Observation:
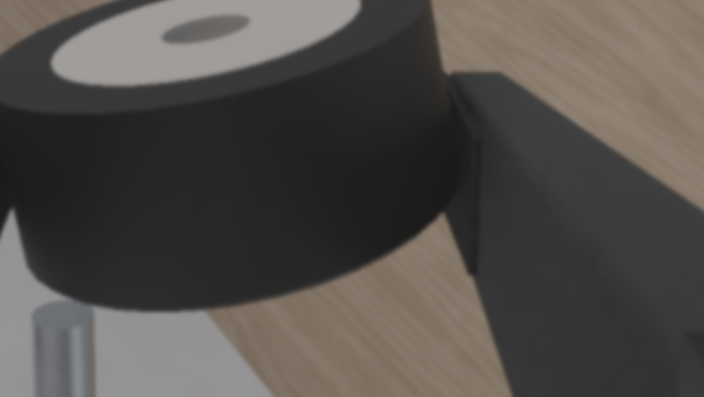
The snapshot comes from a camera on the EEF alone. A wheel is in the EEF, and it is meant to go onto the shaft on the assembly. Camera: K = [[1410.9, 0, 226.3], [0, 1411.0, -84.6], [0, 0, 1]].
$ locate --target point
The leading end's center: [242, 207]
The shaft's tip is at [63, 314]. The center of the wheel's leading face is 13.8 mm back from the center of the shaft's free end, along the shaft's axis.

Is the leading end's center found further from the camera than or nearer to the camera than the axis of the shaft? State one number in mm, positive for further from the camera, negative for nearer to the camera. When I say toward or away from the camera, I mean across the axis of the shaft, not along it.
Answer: -4.2
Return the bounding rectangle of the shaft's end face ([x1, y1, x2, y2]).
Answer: [31, 300, 94, 329]
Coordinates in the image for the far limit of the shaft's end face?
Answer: [64, 300]
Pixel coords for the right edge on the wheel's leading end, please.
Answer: [456, 162]
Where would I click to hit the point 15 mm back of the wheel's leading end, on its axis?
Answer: [214, 73]
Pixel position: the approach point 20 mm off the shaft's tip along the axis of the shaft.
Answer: [59, 140]
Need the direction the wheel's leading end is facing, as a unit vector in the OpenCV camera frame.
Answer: [0.19, 0.96, 0.19]
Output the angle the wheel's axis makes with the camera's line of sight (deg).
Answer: 68°
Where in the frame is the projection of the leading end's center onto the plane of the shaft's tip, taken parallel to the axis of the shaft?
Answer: [242, 327]
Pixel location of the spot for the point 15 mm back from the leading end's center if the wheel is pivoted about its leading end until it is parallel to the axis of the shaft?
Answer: [242, 70]
